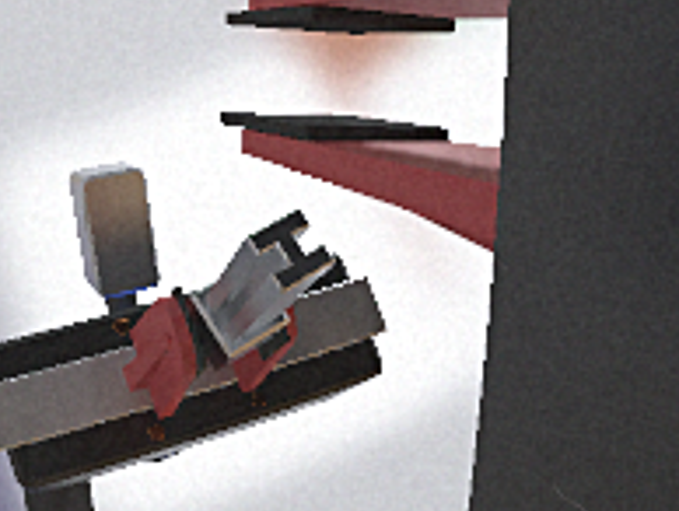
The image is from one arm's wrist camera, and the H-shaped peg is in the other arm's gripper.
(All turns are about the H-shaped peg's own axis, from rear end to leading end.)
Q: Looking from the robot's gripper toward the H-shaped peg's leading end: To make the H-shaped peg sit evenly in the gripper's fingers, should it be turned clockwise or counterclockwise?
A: counterclockwise

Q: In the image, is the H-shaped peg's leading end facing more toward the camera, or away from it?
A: toward
